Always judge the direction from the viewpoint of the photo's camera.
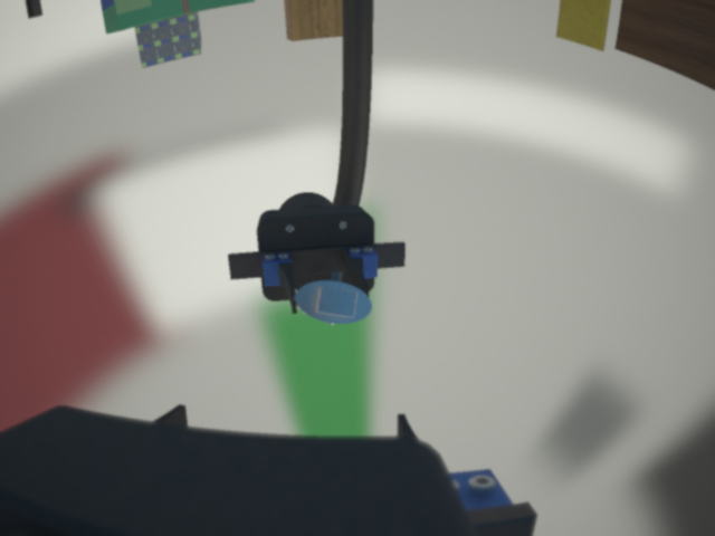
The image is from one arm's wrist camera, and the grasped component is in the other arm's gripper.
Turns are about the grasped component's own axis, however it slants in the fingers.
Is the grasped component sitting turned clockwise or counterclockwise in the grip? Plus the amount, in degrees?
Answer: 14° clockwise

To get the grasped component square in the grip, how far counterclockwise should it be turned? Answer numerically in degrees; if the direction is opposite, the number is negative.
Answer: 14

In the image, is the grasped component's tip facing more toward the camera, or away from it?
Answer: toward
